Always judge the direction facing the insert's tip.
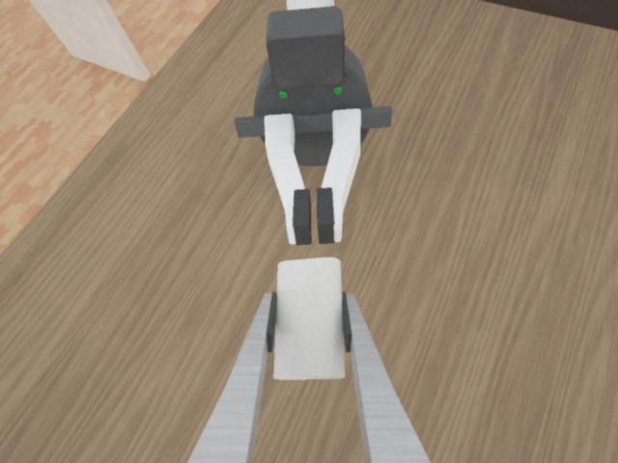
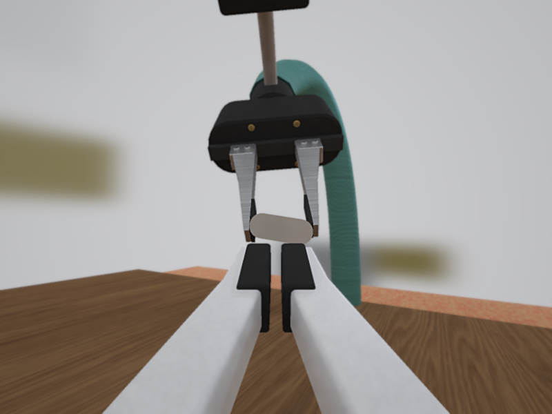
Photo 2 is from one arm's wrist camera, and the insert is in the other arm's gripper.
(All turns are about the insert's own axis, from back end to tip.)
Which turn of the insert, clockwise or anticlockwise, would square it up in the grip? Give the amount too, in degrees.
13.4 degrees anticlockwise
